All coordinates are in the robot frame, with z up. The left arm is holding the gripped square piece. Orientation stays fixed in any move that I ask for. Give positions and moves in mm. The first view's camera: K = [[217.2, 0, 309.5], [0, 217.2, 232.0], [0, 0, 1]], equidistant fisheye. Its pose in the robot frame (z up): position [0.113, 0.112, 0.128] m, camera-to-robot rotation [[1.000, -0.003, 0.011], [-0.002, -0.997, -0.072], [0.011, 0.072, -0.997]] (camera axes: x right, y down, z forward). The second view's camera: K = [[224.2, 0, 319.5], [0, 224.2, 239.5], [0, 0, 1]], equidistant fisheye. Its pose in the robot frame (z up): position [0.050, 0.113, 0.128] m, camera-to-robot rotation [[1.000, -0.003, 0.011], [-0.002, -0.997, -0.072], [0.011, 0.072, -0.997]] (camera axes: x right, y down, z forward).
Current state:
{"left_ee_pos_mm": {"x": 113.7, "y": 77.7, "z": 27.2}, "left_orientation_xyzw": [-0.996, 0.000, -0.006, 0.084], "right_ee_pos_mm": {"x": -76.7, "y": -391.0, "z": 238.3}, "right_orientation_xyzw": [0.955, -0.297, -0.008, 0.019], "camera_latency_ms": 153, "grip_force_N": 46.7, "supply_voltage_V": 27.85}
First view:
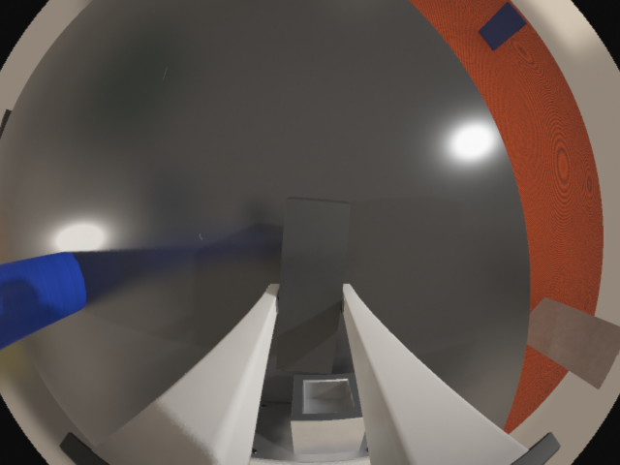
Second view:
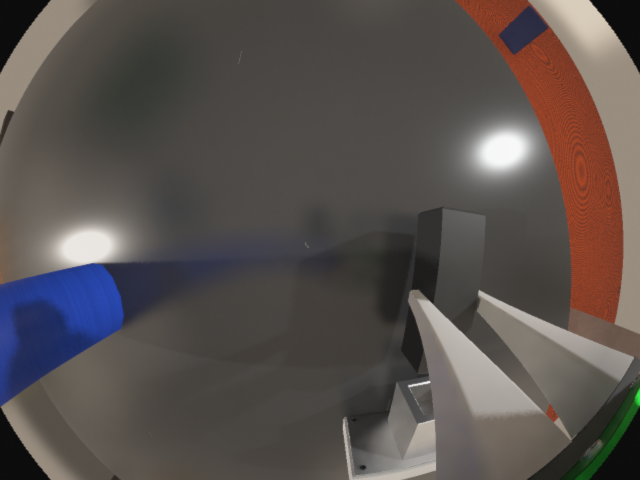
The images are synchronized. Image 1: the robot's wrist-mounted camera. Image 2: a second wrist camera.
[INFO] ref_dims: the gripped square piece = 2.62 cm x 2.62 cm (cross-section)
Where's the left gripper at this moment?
{"x": 113.7, "y": 77.7, "z": 27.2}
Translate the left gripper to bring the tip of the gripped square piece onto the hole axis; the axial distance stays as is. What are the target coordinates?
{"x": 127.2, "y": 77.7, "z": 25.6}
